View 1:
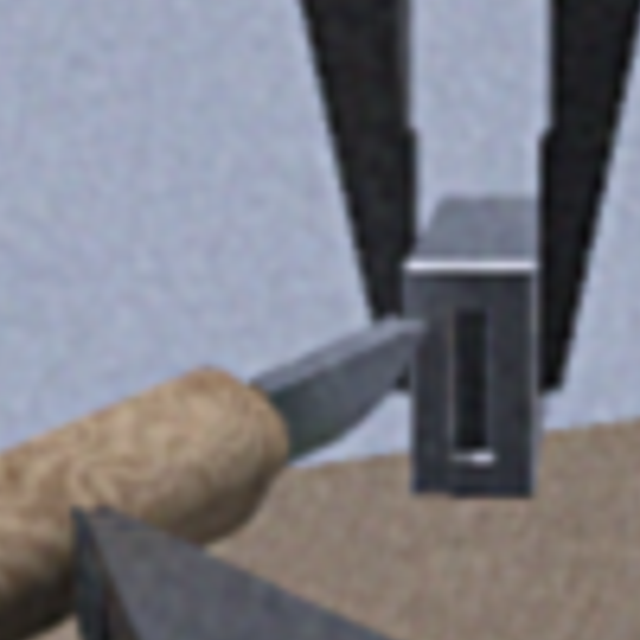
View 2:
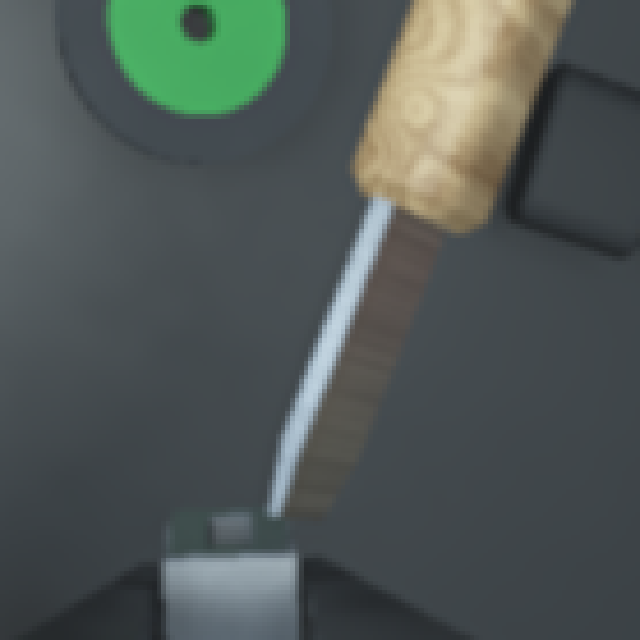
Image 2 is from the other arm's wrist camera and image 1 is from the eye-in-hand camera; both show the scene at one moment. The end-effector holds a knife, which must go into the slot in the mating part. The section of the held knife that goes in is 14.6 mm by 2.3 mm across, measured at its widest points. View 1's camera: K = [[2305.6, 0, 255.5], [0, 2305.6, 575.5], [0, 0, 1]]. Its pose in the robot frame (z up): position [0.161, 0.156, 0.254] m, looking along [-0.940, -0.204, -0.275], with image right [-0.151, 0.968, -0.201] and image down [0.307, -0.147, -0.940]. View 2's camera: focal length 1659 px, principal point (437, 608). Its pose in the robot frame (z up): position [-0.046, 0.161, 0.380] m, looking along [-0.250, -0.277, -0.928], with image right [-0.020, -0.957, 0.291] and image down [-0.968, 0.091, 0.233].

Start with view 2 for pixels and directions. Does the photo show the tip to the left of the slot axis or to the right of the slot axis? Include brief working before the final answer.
Tip at (296, 516), slot at (229, 530)
Gap along the axis ≈ 1.7 mm
Pushed straight in, it lands at (296, 532)
Its miss has a component of 67.2 px to the right
Scale that way ≈ 9.08 px/mm
Offset = 67.2 / 9.08 = 7.4 mm
Answer: right

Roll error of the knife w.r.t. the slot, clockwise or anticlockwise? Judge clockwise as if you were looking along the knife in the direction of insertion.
clockwise

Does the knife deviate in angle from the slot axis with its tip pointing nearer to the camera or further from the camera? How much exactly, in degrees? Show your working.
If it were straight, the knife would be seen about 79° from end-on
It's seen about 82° from end-on
Its back end leans 82 - 79 = 3° further from the camera, so its tip points nearer to the camera
Answer: nearer, 3°

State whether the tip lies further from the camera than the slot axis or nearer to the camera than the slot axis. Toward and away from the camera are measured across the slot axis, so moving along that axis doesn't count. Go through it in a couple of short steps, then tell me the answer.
View 2: tip at (296, 516), slot at (229, 530)
View 1: tip at (401, 362), slot at (471, 383)
Let g be the gap along the axis, d the offset away from view 2's camera, and s the offset to the right in view 2
s ≈ 7.4 mm
In view 2 it looks 1.1 mm out along the axis: 0.98 g + 0.2 d = 1.1
In view 1 it looks -0.2 mm out along the axis: 0.23 g + 0.94 d + 0.25 s = -0.2
Solving: g = 1.6 mm, d = -2.6 mm
Answer: nearer
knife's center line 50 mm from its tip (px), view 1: (140, 486)
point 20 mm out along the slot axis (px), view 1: (458, 428)
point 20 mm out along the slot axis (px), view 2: (220, 350)
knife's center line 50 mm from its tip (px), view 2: (463, 79)
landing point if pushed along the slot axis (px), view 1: (403, 358)
